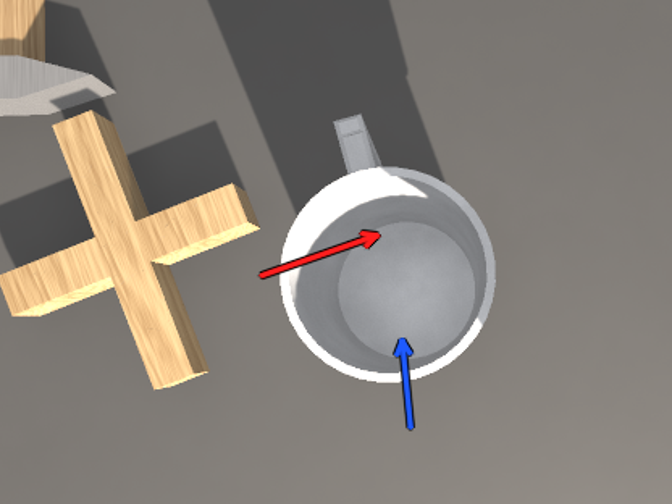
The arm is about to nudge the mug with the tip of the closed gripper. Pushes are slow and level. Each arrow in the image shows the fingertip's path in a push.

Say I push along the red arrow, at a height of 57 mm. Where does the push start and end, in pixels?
From [261, 275] to [376, 235]

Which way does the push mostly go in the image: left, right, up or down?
right

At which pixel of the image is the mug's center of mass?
[397, 273]

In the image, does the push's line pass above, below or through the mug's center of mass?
Above it

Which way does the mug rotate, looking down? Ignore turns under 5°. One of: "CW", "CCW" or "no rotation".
CW
